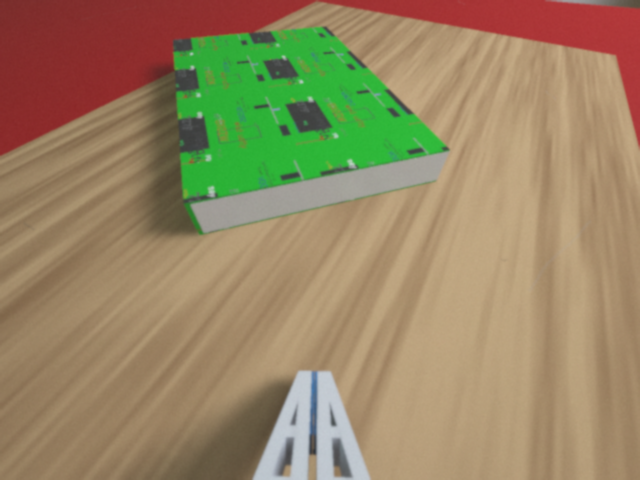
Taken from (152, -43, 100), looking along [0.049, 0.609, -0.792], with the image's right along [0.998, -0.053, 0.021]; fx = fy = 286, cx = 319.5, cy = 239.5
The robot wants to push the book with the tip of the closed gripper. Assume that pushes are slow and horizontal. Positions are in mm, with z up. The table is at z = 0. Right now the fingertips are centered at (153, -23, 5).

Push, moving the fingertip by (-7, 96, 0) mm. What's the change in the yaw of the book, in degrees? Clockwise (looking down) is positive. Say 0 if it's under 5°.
0

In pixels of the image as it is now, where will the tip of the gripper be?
(292, 175)

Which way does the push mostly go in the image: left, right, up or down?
up
